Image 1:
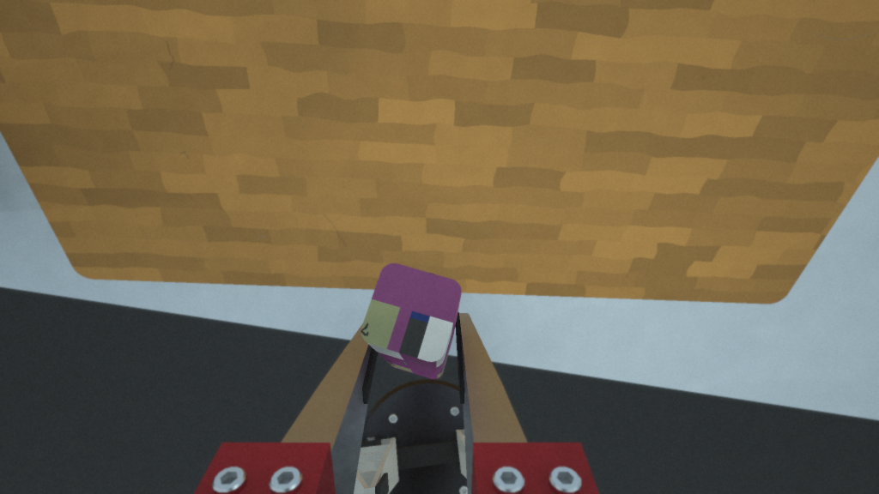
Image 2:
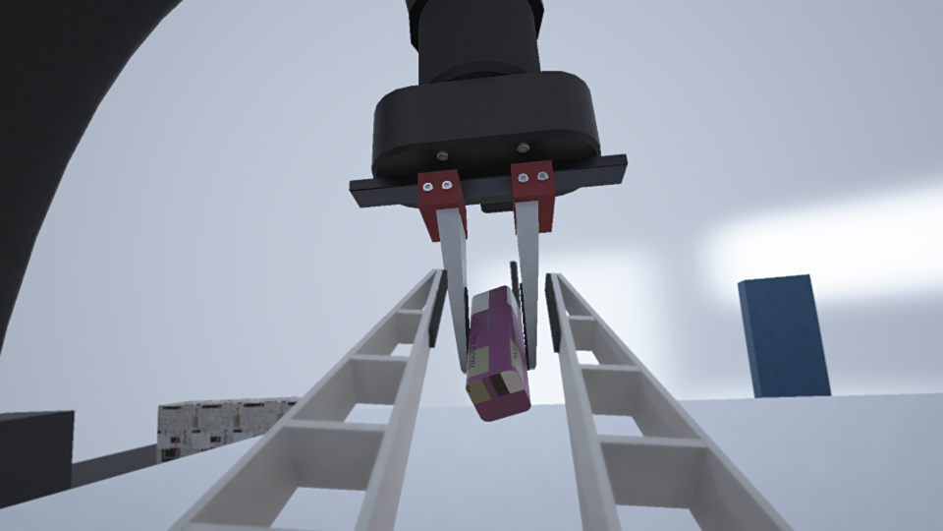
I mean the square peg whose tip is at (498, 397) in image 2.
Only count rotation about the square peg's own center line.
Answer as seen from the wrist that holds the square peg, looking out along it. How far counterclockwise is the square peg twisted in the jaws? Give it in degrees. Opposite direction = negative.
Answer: -16.4
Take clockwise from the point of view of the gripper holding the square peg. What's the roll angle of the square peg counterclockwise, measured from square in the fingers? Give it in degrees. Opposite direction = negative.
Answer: -16.4
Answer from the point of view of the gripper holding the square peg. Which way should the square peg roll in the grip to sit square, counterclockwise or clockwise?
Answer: counterclockwise
